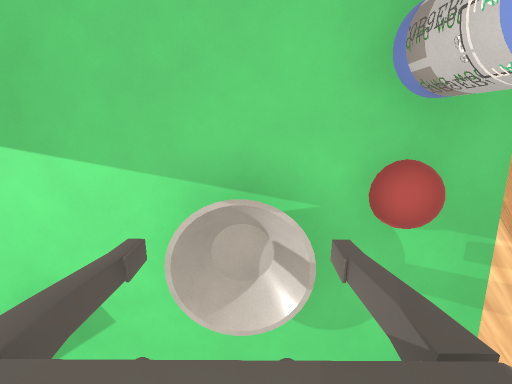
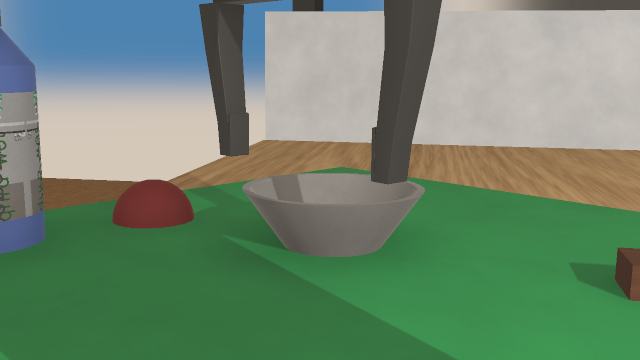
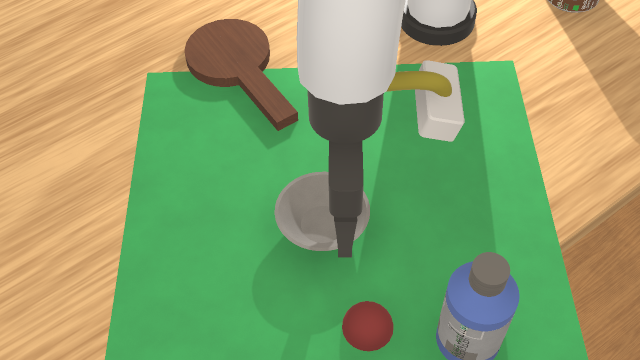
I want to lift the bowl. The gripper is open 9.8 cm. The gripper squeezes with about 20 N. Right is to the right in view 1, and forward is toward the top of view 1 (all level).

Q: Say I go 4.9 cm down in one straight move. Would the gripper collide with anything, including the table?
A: Yes.
